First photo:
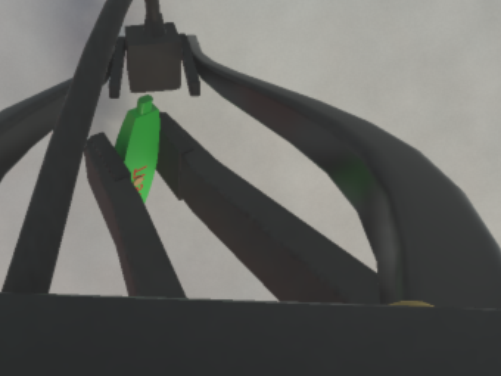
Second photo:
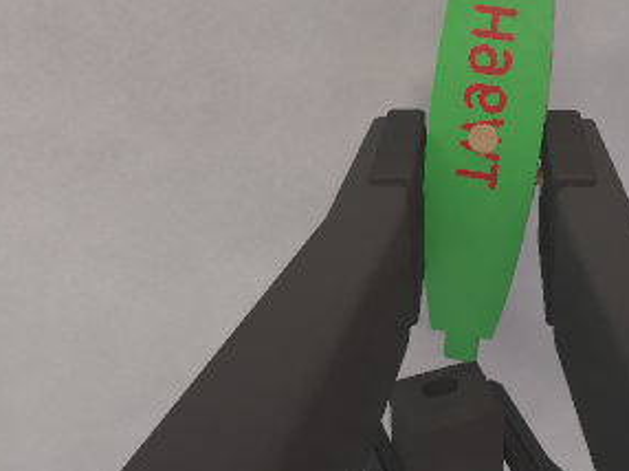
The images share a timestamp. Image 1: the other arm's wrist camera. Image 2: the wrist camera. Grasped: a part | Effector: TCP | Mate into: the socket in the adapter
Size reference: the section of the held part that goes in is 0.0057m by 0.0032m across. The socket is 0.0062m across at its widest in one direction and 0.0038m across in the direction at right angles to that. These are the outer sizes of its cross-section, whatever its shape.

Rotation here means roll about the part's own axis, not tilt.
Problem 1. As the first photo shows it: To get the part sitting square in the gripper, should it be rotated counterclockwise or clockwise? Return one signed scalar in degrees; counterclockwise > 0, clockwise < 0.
-8
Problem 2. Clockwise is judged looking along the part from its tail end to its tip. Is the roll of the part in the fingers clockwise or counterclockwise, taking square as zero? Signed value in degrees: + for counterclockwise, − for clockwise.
-8
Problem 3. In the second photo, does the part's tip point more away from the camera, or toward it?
Away
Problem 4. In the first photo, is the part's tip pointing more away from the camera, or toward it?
Toward
